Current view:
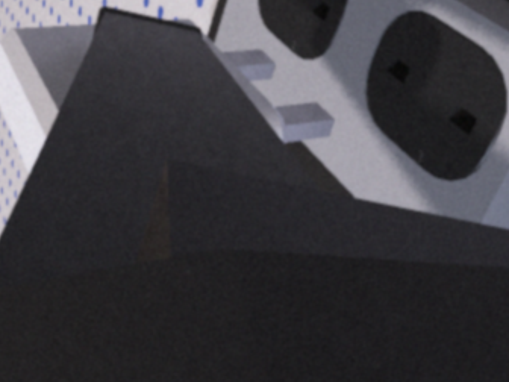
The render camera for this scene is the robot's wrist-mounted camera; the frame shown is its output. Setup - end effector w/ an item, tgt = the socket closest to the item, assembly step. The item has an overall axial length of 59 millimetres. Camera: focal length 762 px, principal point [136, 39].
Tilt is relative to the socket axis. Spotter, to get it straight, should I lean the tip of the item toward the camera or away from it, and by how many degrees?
Away from the camera, 3°
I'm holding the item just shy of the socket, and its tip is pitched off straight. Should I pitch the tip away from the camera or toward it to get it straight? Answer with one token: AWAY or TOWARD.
AWAY
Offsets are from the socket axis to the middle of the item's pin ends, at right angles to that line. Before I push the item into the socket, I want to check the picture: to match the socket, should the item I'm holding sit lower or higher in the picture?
lower
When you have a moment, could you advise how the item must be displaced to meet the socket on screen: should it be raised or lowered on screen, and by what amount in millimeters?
Lowered, 0.7 mm
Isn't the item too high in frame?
Yes
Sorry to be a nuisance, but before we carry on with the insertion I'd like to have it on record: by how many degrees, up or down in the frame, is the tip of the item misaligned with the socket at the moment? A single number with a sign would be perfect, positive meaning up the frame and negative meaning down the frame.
+5°
